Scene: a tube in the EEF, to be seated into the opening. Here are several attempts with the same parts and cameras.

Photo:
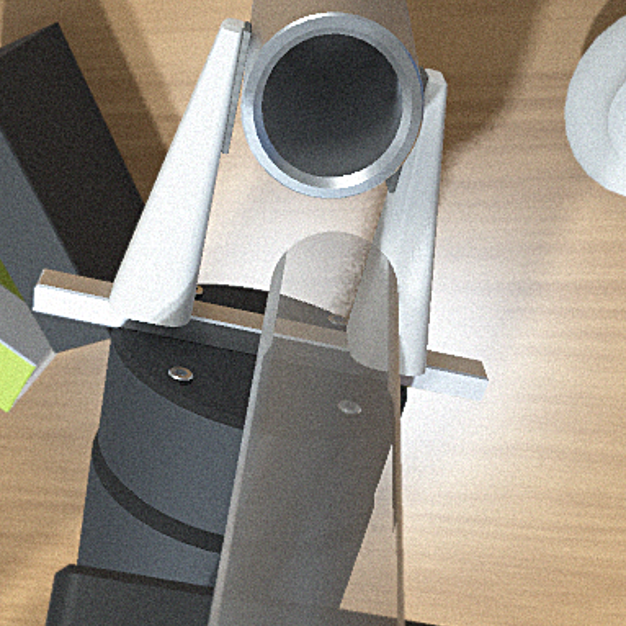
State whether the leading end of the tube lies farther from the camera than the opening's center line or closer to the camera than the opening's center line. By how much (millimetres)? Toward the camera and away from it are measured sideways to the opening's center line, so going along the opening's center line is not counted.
15.4 mm farther
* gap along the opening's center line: 30.4 mm

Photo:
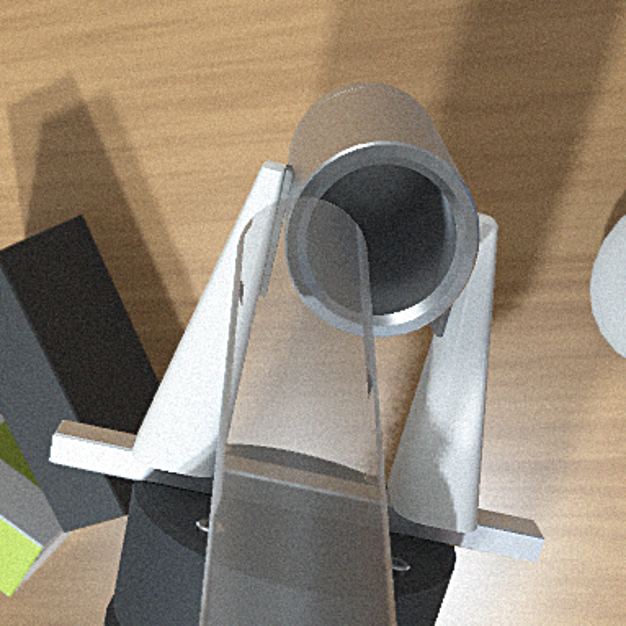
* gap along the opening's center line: 4.1 mm
